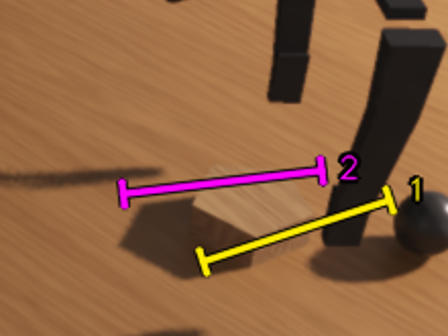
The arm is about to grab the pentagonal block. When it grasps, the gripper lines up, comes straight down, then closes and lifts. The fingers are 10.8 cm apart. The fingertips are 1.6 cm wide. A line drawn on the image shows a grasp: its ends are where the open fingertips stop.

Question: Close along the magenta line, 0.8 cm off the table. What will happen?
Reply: It slips out as the fingers close.
